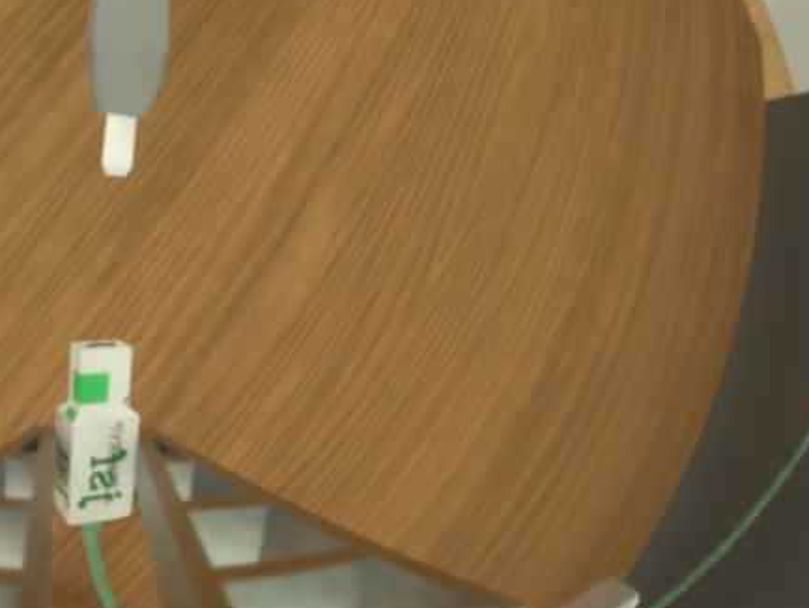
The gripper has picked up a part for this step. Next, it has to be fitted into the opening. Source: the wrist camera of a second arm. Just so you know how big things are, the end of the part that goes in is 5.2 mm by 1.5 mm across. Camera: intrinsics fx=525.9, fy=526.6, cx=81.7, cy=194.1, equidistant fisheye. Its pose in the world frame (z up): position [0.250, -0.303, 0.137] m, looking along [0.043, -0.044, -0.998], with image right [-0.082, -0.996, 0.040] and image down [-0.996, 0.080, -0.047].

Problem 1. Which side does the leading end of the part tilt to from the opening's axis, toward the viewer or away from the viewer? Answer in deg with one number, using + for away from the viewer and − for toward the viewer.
4
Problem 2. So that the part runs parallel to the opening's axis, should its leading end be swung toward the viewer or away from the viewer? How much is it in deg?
4° toward
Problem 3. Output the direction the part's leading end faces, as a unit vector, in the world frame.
[-0.98, 0.18, -0.08]
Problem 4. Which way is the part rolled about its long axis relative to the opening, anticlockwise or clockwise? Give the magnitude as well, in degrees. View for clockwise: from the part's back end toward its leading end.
Unclear from this view: probably between 31° clockwise and 2° clockwise. A closer look or another angle would help.
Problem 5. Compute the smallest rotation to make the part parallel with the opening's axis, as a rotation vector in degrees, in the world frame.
[1, 5, 3]
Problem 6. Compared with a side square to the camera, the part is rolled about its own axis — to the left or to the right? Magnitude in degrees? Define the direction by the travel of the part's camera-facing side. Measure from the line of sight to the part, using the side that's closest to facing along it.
Can't tell exactly from this view: somewhere between 0° and 29° right. I'd look again from closer, or from another side.
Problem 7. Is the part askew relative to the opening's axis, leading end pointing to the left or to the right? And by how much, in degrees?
4° left
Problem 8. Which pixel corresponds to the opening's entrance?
(101, 344)
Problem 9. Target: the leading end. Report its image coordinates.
(114, 175)
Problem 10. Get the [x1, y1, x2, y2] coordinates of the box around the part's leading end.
[104, 174, 125, 176]
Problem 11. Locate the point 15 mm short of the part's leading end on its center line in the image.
(123, 88)
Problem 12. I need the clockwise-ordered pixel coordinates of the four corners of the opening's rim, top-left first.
(84, 344), (113, 342), (117, 345), (88, 346)
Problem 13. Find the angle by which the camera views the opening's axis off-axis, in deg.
76
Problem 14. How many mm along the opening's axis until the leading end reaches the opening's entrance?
29 mm
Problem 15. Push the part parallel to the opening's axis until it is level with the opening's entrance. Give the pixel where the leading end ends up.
(106, 344)
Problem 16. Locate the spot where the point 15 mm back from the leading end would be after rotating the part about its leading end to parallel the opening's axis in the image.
(117, 89)
